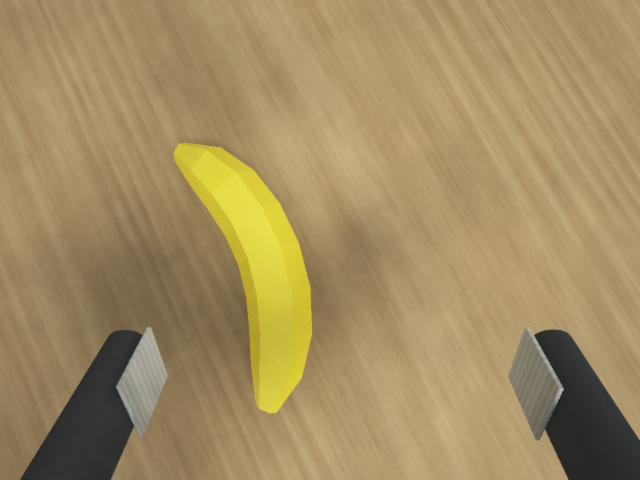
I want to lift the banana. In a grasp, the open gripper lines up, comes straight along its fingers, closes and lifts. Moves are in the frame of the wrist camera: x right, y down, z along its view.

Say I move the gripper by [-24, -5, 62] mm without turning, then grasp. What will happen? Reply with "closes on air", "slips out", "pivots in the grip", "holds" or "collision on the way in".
closes on air

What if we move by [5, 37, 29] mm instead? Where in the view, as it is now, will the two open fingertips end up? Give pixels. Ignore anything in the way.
[207, 439] and [487, 441]

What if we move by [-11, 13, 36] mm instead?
[167, 360] and [432, 361]

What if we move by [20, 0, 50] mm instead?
[263, 316] and [505, 315]

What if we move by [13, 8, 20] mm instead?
[226, 360] and [525, 361]

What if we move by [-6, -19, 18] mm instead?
[163, 274] and [466, 272]

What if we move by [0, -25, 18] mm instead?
[183, 254] and [486, 252]

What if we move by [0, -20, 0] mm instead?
[160, 277] and [515, 275]

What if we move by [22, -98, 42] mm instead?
[266, 54] and [521, 47]
